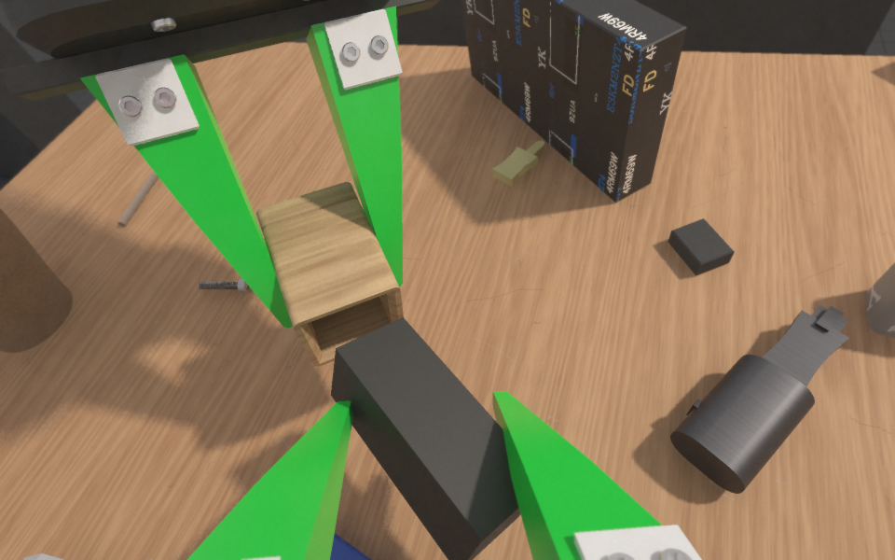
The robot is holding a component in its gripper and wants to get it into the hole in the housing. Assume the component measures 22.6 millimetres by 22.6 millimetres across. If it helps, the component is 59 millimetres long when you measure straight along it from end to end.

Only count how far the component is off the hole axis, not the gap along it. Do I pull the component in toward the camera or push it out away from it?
Push it out away from the camera, 2.5 mm.

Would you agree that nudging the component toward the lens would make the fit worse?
Yes

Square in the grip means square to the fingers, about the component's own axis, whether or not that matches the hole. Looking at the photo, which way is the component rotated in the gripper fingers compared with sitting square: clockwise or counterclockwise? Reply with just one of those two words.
clockwise

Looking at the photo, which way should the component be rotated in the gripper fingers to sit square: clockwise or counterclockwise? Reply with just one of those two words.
counterclockwise

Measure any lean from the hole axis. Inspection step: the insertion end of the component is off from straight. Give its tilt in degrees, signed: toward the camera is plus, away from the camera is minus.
-4°

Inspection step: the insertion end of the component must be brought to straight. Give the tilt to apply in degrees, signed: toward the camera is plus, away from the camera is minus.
4°

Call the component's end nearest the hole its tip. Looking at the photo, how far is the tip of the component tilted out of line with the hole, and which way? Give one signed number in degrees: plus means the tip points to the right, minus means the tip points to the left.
-15°

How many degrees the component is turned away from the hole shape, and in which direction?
18° clockwise
